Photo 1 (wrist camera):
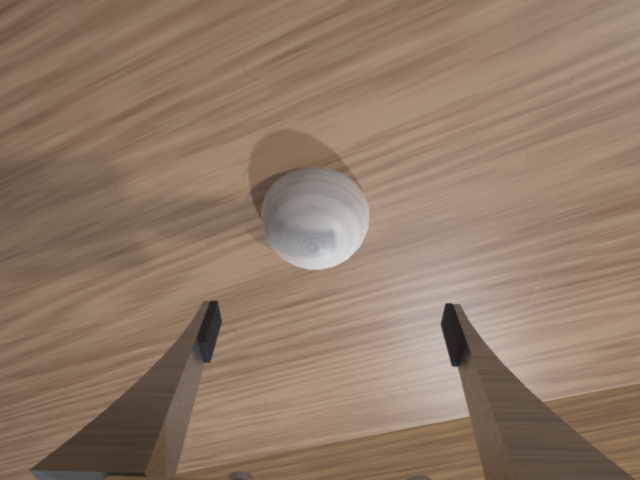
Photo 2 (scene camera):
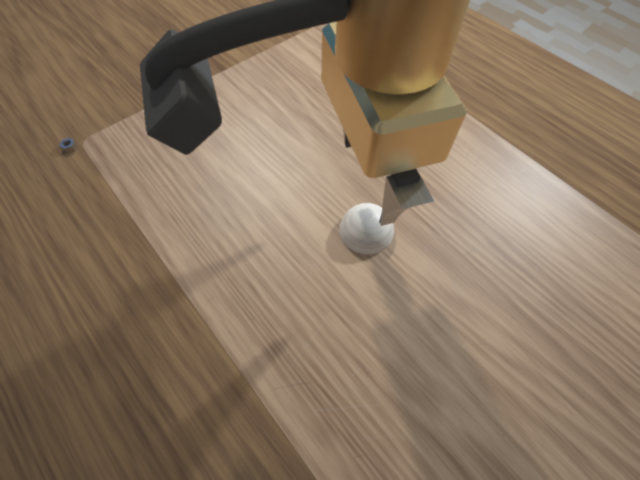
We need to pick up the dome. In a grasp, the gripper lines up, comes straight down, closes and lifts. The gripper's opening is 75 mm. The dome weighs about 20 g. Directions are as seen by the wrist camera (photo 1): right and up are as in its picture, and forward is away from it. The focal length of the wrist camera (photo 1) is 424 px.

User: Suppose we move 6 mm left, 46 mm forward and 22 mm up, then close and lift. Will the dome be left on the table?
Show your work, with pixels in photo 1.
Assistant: Open fingertips: (230, 243) and (399, 245)
Their height above the table: 16 mm
Way in: clear.
The fingers overlap it by 9 mm from their tips.
They meet a corner or a slope.
That's too steep for friction to hold.
Answer: Yes
